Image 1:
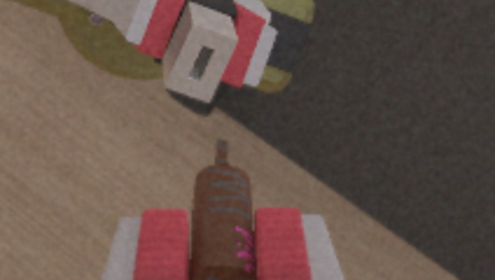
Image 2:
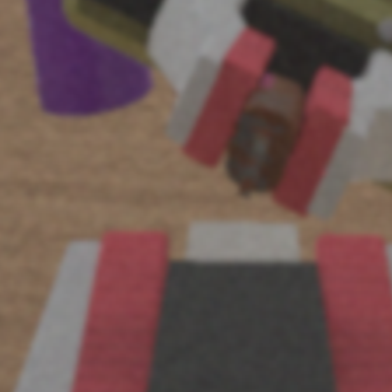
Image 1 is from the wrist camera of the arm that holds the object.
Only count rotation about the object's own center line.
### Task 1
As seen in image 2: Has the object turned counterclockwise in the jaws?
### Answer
Yes

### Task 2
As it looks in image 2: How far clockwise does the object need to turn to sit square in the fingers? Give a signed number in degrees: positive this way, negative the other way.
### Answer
+6
